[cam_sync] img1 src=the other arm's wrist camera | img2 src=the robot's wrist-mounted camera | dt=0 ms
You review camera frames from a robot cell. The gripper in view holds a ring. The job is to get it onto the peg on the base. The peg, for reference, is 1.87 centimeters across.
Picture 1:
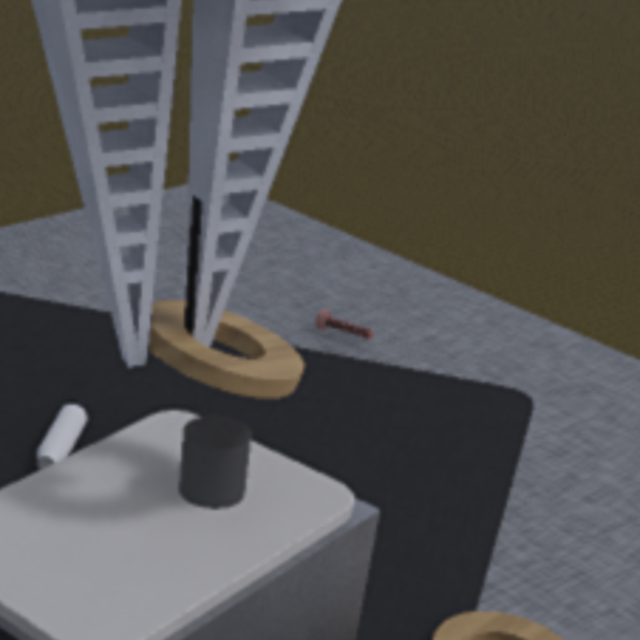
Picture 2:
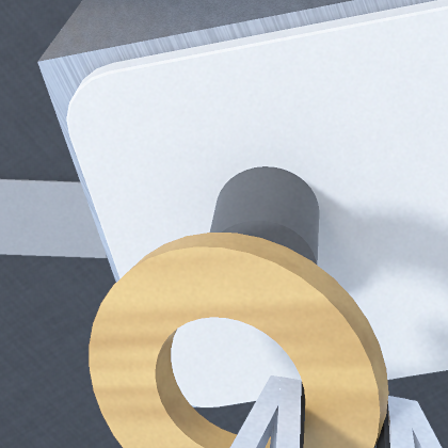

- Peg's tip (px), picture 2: [260, 270]
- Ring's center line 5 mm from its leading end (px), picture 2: [230, 388]
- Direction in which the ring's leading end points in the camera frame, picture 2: [0.27, -0.32, 0.91]
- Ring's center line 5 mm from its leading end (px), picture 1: [224, 339]
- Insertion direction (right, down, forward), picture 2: [0.00, -0.45, 0.89]
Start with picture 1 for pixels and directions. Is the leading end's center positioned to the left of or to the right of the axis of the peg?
Left
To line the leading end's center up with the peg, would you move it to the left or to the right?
Right
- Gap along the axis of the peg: 20.6 mm
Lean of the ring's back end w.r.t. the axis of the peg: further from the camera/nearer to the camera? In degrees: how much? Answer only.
5.4° further
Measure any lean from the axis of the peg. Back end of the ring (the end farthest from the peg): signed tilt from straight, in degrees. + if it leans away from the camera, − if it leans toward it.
5.4°
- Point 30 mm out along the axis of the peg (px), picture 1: [226, 330]
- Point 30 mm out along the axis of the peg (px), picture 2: [244, 388]
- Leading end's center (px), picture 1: [217, 356]
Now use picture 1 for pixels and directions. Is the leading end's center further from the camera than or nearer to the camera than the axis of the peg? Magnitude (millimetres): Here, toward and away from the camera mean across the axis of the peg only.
4.0 mm further
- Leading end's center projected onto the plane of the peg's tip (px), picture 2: [253, 291]
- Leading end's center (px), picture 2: [242, 370]
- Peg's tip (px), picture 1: [217, 432]
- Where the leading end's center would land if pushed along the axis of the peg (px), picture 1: [211, 424]
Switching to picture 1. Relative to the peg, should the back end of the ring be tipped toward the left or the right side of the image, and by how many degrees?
Toward the left side, 16.4 degrees
